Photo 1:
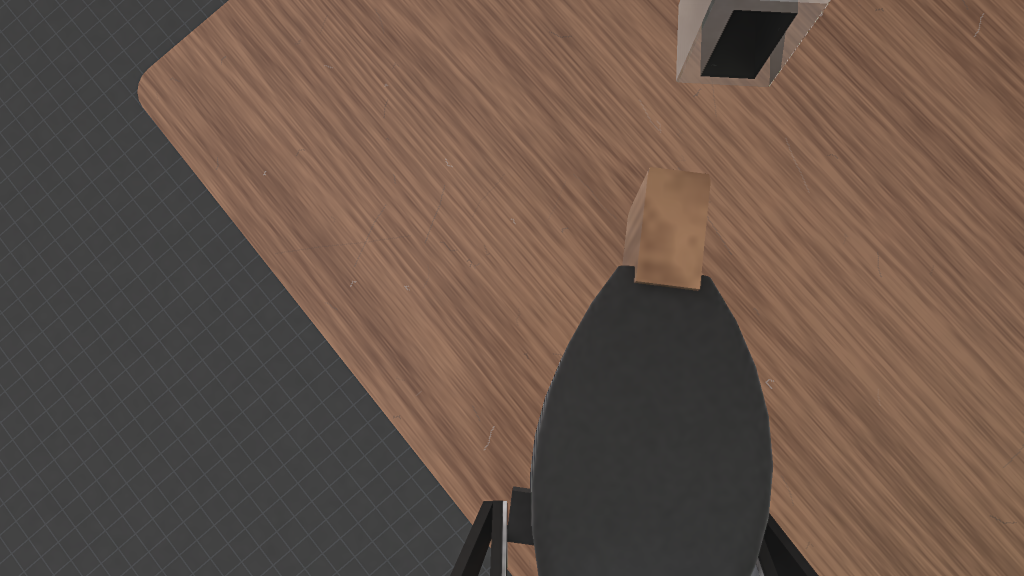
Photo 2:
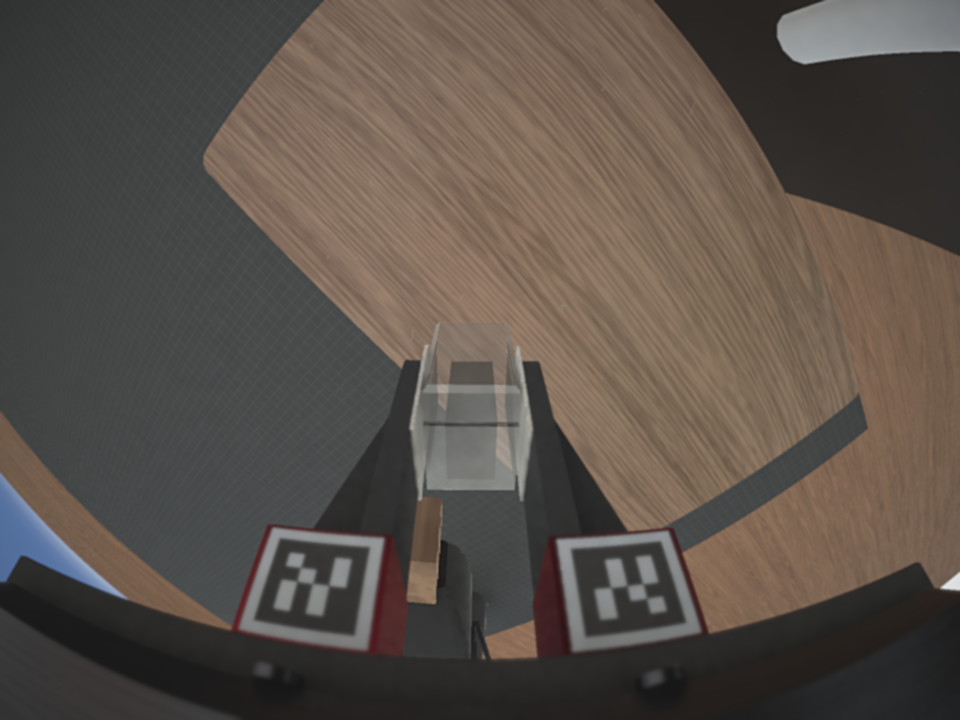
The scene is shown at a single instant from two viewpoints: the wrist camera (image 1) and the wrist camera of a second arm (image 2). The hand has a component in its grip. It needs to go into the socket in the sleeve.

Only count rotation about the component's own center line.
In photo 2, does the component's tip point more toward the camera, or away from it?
toward
